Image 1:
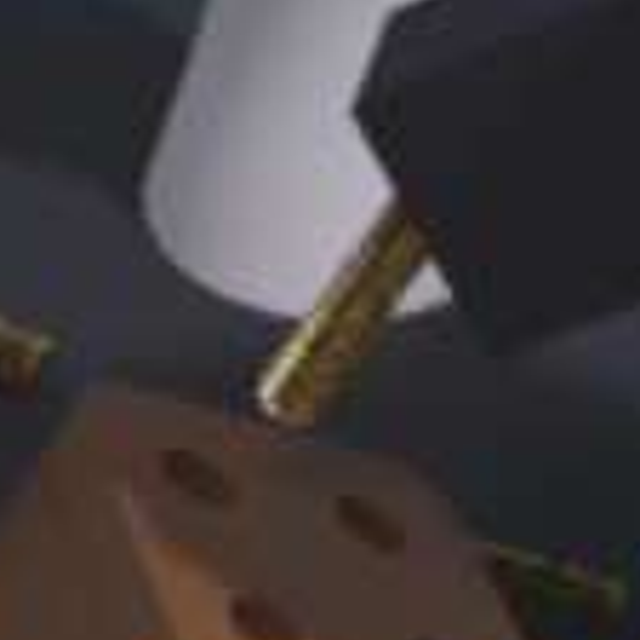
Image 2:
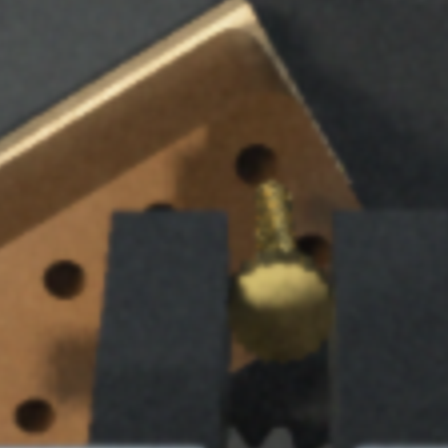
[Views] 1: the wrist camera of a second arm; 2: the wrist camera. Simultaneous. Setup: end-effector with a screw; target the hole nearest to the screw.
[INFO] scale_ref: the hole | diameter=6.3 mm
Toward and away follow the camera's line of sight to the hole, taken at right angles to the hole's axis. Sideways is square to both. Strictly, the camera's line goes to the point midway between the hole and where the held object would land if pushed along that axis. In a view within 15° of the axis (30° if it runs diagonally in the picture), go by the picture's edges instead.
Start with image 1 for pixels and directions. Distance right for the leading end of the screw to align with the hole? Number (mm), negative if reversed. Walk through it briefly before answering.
Leading end at (283, 402), hole at (198, 478)
Gap along the axis ≈ 8.2 mm
Pushed straight in, it lands at (226, 487)
Its miss has a component of 28.1 px right
Scale that way ≈ 13.56 px/mm
Offset = 28.1 / 13.56 = 2.1 mm
So: -2.1

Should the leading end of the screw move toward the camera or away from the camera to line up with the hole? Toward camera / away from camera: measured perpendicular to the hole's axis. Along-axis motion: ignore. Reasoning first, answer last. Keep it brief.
Image 1: leading end at (283, 402), hole at (198, 478)
Image 2: leading end at (272, 198), hole at (256, 165)
Let g be the gap along the axis, d the offset away from image 1's camera, and s the offset to the right in image 1
s ≈ 2.1 mm
In image 1 it looks 7.9 mm out along the axis: 0.89 g + 0.46 d = 7.9
In image 2 it looks 0.1 mm across the axis (right is positive): 0.86 d - 0.51 s = 0.1
Solving: g = 8.2 mm, d = 1.4 mm
So: toward

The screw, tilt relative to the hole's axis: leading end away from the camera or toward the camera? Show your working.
If it were straight, the screw would be seen about 65° from end-on
It's seen about 58° from end-on
Its rear end leans 65 - 58 = 7° toward the camera, so its leading end points away from the camera
So: away
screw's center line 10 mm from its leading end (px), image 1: (355, 303)
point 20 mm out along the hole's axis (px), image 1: (342, 264)
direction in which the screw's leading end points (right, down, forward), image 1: [-0.43, 0.59, 0.68]
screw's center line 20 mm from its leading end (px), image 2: (276, 253)
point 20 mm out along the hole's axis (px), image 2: (277, 212)
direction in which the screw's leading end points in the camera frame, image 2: [-0.03, -0.41, 0.91]
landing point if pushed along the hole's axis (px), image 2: (264, 179)

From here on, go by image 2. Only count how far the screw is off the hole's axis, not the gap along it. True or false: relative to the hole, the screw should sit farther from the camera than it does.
False

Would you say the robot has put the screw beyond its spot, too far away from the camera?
Yes
